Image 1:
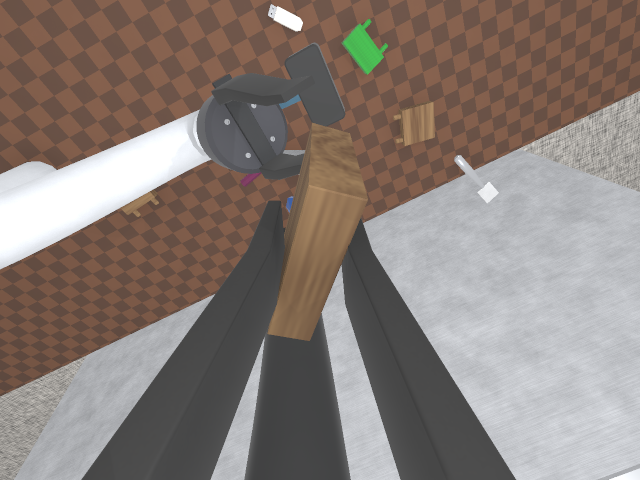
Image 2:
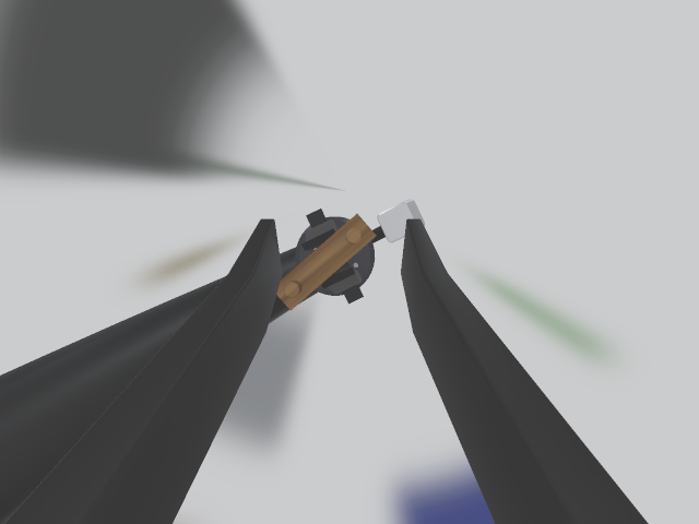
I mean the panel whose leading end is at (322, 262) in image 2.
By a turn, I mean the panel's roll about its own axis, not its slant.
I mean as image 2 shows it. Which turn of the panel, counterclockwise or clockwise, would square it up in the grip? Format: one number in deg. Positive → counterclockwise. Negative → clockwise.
-15
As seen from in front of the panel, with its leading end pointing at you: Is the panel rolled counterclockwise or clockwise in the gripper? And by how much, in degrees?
Counterclockwise, 15°
